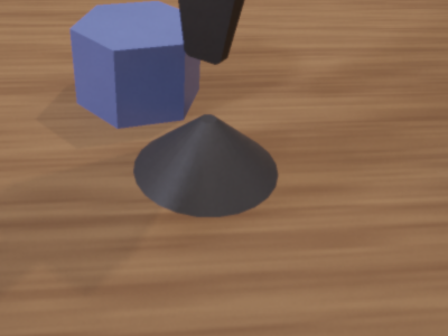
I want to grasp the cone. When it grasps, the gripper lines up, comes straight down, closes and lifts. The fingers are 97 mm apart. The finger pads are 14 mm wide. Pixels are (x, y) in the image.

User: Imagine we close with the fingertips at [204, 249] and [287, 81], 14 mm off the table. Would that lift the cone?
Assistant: No
